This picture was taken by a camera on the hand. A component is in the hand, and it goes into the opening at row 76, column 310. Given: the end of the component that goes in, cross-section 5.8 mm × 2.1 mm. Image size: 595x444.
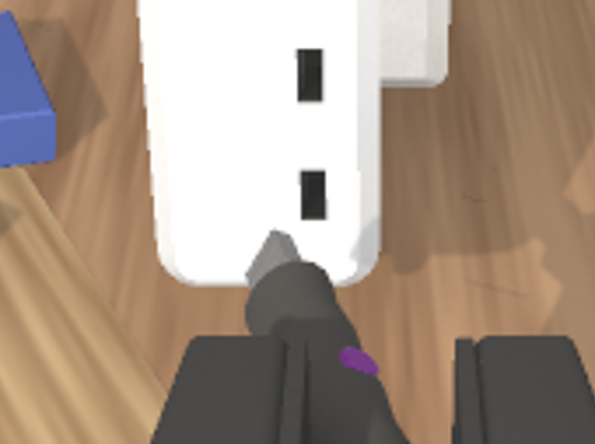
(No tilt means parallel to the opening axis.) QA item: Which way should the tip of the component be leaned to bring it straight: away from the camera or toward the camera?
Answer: The tip should be leaned 3° toward the camera.
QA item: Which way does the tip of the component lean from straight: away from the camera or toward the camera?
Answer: The tip leans 3° away from the camera.
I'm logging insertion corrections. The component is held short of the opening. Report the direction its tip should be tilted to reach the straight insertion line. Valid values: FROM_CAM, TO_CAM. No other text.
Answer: TO_CAM
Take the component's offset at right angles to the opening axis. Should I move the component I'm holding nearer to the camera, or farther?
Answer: I should move it nearer.
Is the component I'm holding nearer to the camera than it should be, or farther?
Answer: It's farther than it should be.
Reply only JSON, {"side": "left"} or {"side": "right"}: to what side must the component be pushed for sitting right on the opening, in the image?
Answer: {"side": "right"}
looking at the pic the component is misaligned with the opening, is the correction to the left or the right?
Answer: to the right
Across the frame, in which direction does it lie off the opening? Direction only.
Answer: left
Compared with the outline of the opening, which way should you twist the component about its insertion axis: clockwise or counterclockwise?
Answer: Twist it counterclockwise.
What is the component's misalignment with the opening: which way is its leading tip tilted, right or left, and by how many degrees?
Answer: Left, 17 degrees
